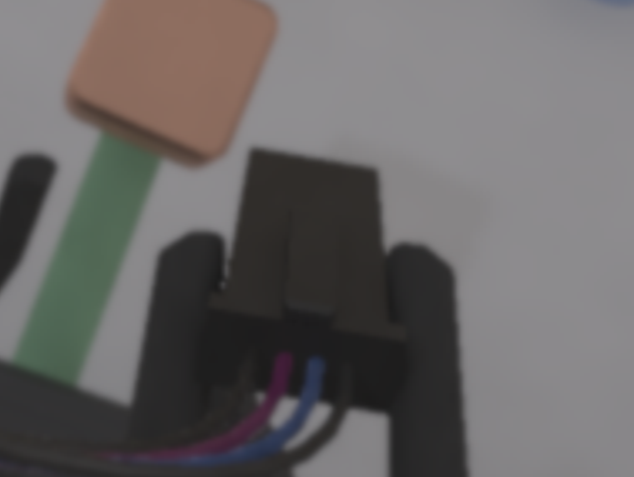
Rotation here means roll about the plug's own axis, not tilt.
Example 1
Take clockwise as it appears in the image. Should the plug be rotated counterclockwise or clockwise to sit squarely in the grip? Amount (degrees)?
7 degrees counterclockwise
